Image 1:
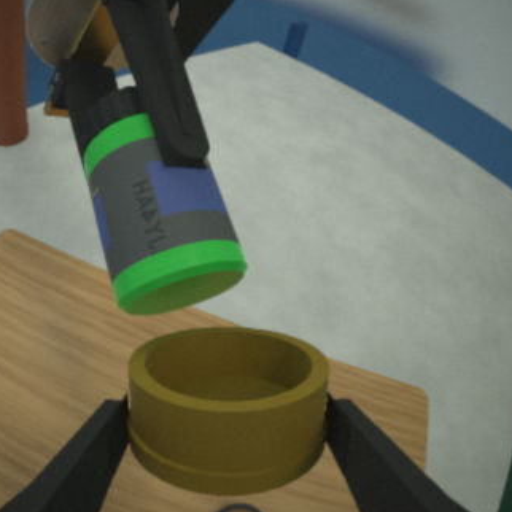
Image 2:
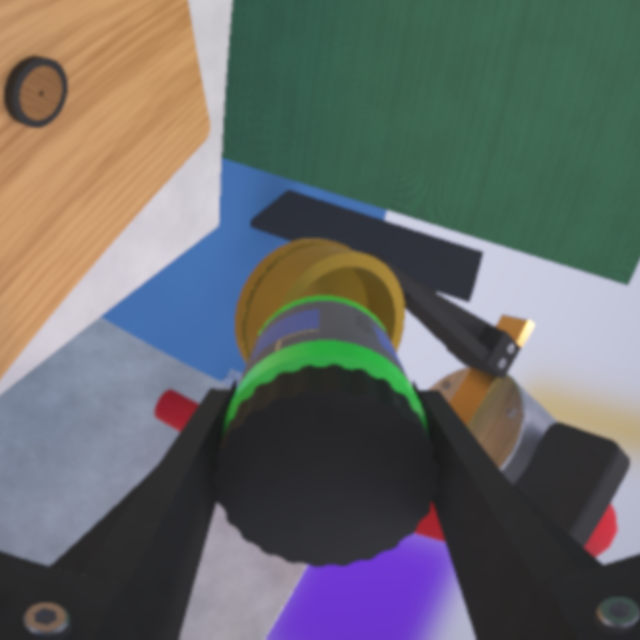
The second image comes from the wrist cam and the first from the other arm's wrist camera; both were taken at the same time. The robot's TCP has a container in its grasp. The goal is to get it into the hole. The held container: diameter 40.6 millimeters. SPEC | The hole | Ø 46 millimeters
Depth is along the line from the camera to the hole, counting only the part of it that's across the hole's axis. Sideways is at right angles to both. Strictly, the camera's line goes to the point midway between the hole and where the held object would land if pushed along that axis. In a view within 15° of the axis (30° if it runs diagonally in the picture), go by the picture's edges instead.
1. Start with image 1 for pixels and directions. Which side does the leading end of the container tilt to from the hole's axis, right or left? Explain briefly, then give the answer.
Leading end at (185, 295)
50 mm back along its center line: (143, 156)
If it were straight, that would be at (186, 123)
The difference has a component of 49.8 px left
At about 3.16 px/mm, that's 49.8 / 3.16 = 15.8 mm
Its back end leans asin(15.8 / 50) = 18° that way, so its leading end points right
=> right
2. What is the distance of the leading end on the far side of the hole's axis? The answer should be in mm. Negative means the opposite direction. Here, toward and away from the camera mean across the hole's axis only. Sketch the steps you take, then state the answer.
Image 1: leading end at (185, 295), hole at (228, 360)
Image 2: leading end at (322, 361), hole at (343, 333)
Let g be the gap along the axis, d the offset away from image 1's camera, and s the offset to the right in image 1
s ≈ -12.4 mm
In image 1 it looks 18.9 mm out along the axis: 0.91 g + 0.41 d + 0.02 s = 18.9
In image 2 it looks -1.9 mm out along the axis: 0.65 g - 0.75 d + 0.12 s = -1.9
Solving: g = 15.0 mm, d = 13.5 mm
=> +13.5
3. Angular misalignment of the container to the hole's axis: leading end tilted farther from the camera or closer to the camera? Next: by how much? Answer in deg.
closer, 28 deg
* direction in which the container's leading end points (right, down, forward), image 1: [0.32, 0.89, -0.33]
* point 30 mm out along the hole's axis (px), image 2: (404, 361)
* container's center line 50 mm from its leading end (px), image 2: (325, 444)
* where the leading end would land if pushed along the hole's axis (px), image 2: (296, 345)
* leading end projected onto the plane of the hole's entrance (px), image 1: (186, 342)
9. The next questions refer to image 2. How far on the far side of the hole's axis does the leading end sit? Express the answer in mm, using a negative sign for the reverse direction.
-14.7
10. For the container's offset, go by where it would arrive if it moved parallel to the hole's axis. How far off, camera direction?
14.7 mm too close to the camera.
